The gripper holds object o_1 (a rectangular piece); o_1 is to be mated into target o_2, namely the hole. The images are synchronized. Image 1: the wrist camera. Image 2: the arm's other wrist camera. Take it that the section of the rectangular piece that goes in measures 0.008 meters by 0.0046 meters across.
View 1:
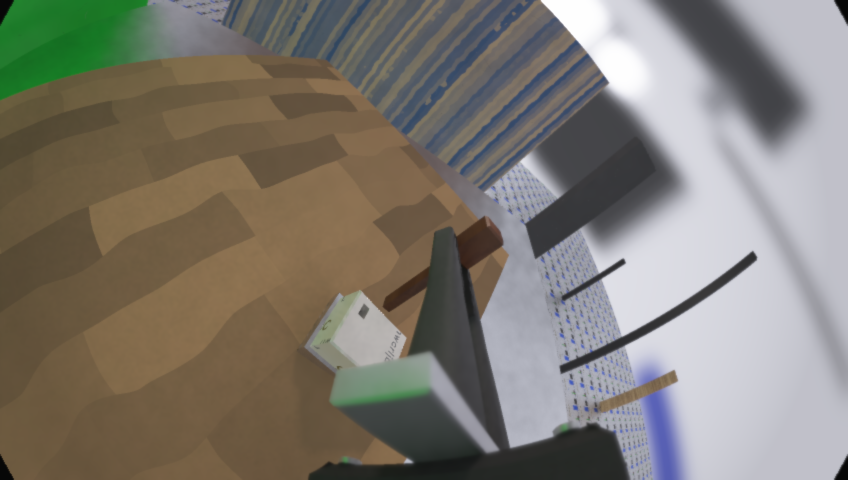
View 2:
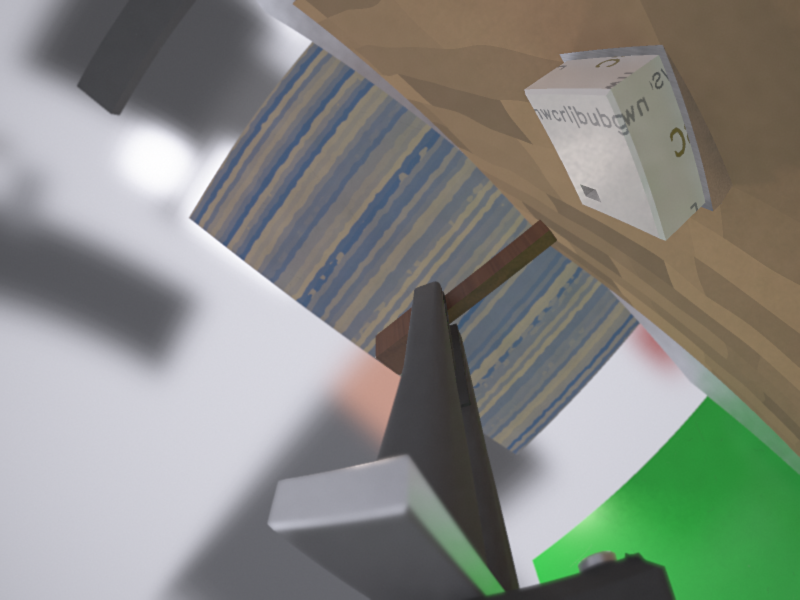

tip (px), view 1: (386, 304)
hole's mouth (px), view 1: (363, 311)
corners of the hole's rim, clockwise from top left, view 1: (363, 303), (369, 308), (363, 319), (358, 313)
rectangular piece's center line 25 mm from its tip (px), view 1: (422, 280)
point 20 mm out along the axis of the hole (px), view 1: (389, 302)
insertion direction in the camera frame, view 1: [-0.78, 0.37, 0.51]
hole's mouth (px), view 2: (590, 193)
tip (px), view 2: (548, 229)
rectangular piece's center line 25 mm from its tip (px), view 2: (484, 280)
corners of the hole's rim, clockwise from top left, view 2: (579, 184), (596, 189), (601, 202), (585, 196)
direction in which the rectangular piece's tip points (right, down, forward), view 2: [0.73, -0.60, -0.33]
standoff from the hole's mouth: 19 mm
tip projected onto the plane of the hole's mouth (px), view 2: (592, 193)
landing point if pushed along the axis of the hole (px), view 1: (363, 312)
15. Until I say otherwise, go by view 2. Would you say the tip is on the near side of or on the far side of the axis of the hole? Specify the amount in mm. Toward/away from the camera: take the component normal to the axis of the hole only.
1 mm to the near side
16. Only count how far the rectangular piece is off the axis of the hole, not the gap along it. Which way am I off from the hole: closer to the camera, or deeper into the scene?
Closer to the camera.
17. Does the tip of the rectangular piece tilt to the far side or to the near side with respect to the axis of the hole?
near side
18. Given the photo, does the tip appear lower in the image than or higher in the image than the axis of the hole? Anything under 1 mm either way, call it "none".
none
